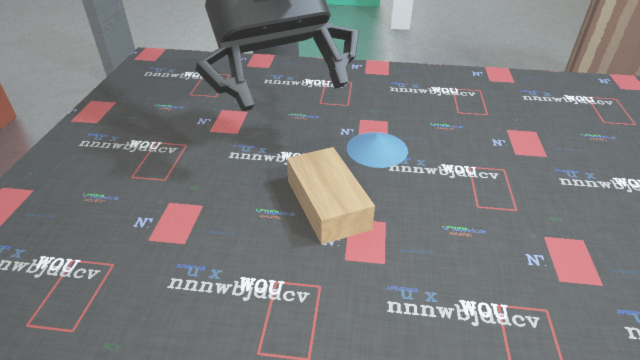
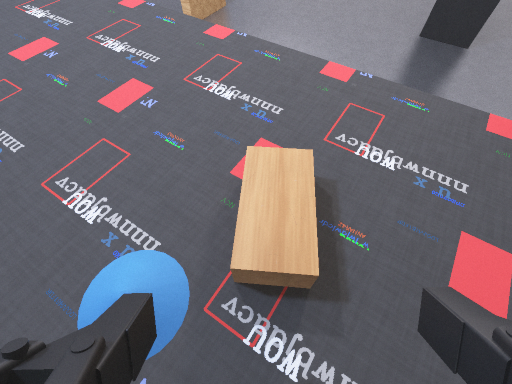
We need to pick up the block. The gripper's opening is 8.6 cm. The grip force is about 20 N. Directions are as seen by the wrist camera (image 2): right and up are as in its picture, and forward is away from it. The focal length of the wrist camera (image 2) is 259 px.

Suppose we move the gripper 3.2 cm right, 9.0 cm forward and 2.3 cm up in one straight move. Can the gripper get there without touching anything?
No
